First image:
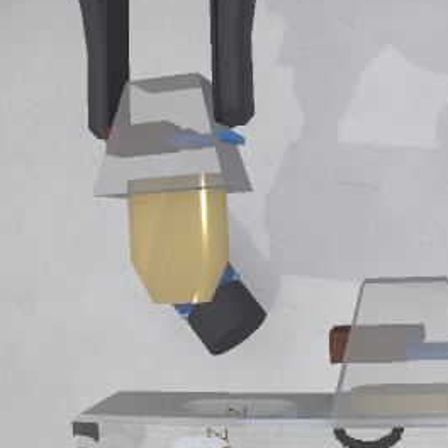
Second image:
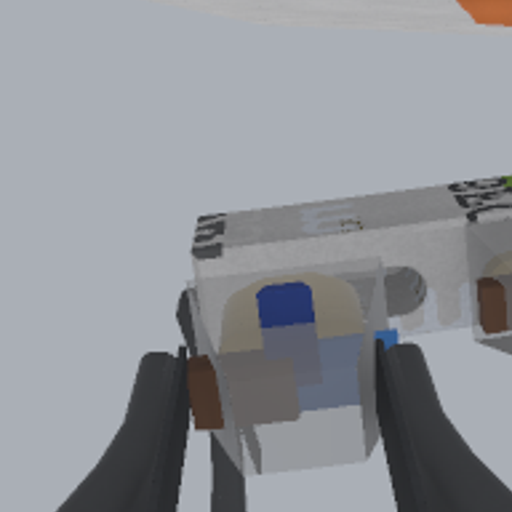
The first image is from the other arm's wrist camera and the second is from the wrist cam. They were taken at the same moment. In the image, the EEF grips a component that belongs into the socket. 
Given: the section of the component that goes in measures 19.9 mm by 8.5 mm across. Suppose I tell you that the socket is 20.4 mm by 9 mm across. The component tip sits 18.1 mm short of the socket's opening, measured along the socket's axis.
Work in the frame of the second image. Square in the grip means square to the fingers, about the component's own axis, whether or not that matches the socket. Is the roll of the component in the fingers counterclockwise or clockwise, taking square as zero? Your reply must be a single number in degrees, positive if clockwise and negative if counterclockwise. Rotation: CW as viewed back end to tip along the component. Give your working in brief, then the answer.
Across its tip, its midline runs from (252, 294) to (327, 285)
Square in the fingers, that would run from (252, 291) to (328, 288)
So it's rolled about 5° counterclockwise
So: -5

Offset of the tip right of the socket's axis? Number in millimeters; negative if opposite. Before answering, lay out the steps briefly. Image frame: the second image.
Tip at (290, 289), socket at (368, 297)
Gap along the axis ≈ 18.1 mm
Pushed straight in, it lands at (287, 251)
Its miss has a component of 71.7 px left
Scale that way ≈ 5.9 px/mm
Offset = 71.7 / 5.9 = 12.2 mm
So: -12.2

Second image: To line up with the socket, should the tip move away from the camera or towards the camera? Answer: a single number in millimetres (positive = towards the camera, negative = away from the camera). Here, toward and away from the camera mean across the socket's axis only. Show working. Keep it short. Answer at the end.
The second image: tip at (290, 289), socket at (368, 297)
The first image: tip at (182, 302), socket at (237, 406)
Let g be the gap along the axis, d the offset away from the second image's camera, and s the offset to the right in the second image
s ≈ -12.2 mm
In the second image it looks -4.1 mm out along the axis: 0.37 g + 0.92 d + 0.08 s = -4.1
In the first image it looks 20.8 mm out along the axis: 0.97 g - 0.25 d - 0.06 s = 20.8
Solving: g = 18.0 mm, d = -10.6 mm
So: -10.6
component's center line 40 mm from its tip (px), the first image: (172, 98)
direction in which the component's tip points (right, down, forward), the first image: [0.05, 0.99, 0.10]
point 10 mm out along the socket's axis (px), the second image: (374, 319)
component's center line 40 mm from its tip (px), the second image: (297, 411)
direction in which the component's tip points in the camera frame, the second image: [0.01, -0.17, 0.99]
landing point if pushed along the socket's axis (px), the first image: (188, 392)

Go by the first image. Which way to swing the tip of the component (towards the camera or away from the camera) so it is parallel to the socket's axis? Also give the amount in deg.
0°
